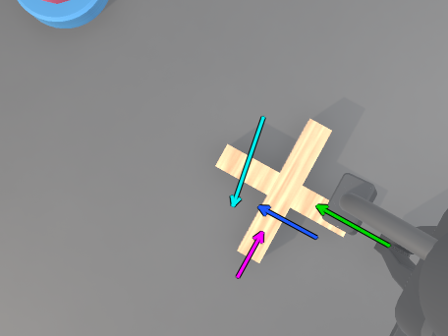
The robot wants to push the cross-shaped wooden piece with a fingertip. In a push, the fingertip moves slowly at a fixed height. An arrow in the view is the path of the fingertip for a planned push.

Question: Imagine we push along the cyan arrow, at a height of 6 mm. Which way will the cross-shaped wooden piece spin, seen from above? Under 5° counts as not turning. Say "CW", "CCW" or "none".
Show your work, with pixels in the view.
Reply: The push goes from (263, 117) to (233, 205).
In the view, it goes mostly down.
The center of mass is at (284, 190).
The push's line passes left of the center of mass.
Pushing down, left of the center of mass, turns it counterclockwise.
Answer: CCW
